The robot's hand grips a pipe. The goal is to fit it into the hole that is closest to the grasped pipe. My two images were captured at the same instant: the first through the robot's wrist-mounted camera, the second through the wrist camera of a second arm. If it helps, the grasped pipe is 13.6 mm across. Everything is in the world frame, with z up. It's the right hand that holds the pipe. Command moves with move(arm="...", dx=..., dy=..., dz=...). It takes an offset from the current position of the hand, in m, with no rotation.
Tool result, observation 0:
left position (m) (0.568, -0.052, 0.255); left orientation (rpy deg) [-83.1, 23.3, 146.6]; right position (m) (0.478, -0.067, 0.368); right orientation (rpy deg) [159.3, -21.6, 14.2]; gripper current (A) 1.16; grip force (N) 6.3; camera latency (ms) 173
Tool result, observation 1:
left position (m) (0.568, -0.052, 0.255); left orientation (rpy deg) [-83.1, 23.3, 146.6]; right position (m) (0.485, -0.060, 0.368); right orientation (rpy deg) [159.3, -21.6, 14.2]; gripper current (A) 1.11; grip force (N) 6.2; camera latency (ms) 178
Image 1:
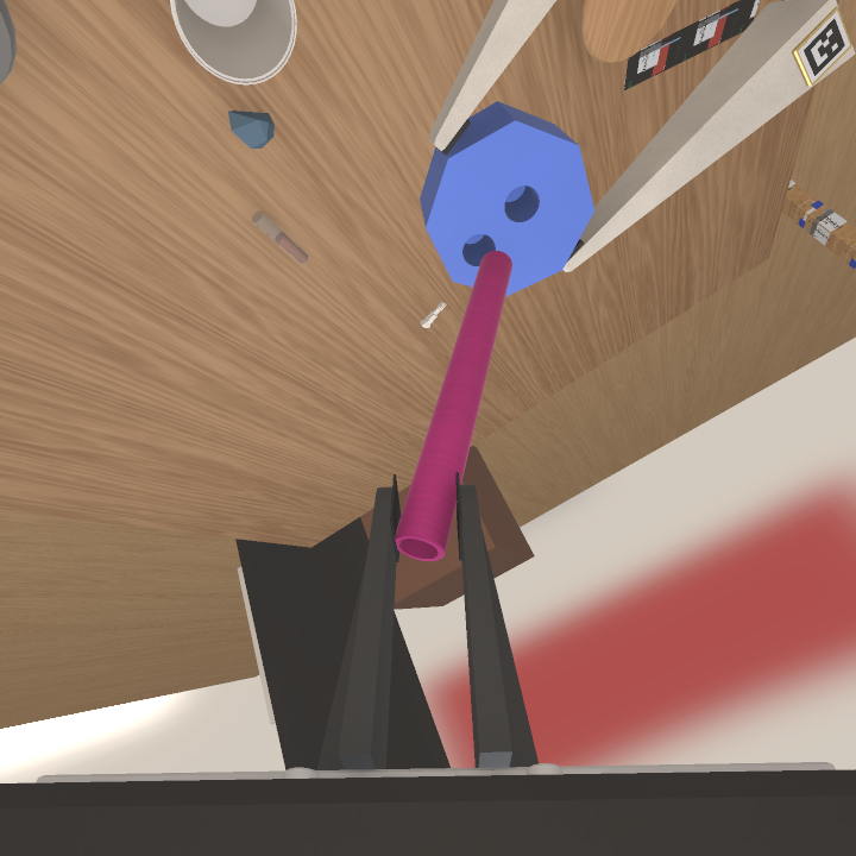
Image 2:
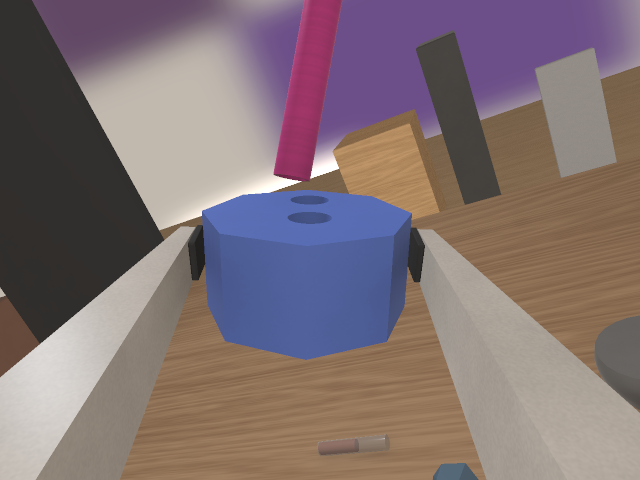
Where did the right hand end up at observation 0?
(0.478, -0.067, 0.368)
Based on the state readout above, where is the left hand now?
(0.568, -0.052, 0.255)
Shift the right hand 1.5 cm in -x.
move(arm="right", dx=-0.015, dy=0.000, dz=0.000)
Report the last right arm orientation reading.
[159.3, -21.6, 14.2]
